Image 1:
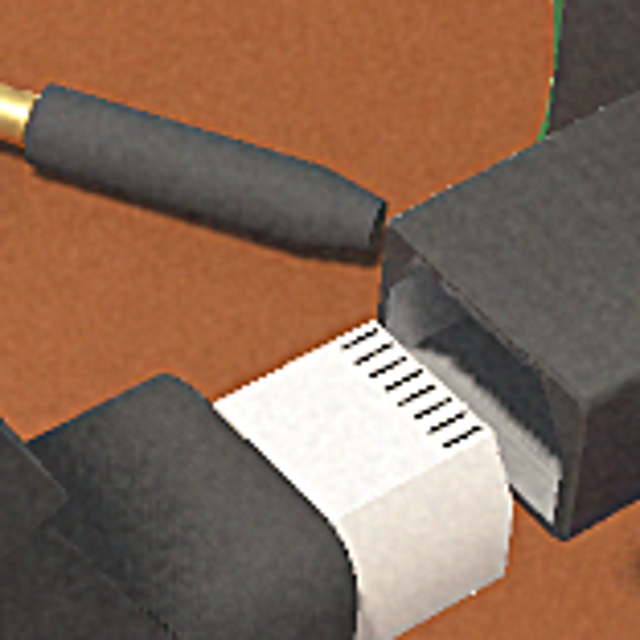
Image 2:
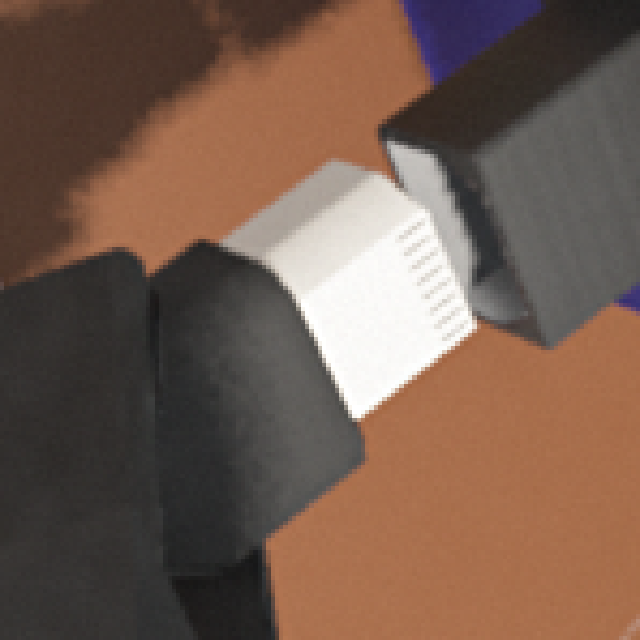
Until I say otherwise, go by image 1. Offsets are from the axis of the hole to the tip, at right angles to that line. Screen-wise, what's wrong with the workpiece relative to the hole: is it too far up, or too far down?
It's too far down on the screen.

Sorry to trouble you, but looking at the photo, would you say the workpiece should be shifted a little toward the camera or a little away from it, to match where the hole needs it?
toward

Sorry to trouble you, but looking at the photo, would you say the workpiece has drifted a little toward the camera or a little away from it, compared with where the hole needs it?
away
